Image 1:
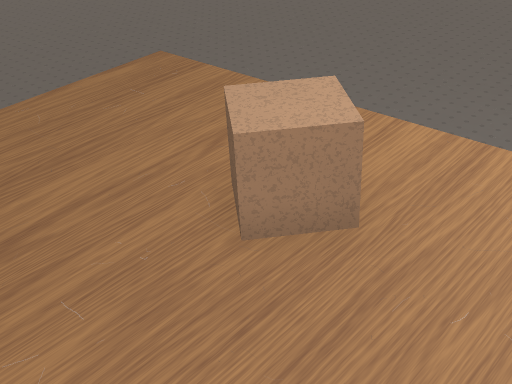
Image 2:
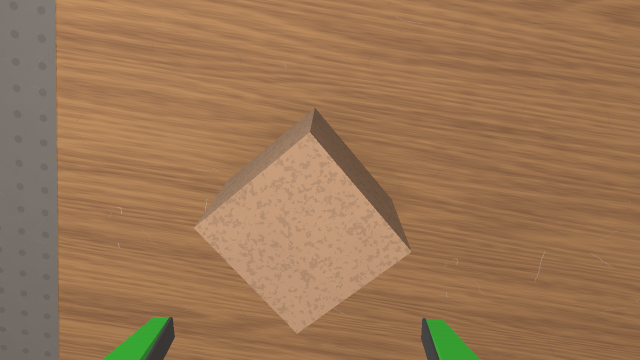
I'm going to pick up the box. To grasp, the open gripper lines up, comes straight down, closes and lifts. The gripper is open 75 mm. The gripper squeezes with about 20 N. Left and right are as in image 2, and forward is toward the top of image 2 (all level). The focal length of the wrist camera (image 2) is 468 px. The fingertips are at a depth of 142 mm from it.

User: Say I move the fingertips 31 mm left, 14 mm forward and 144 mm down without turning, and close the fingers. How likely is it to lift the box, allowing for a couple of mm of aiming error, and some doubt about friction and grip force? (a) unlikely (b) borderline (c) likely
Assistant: a
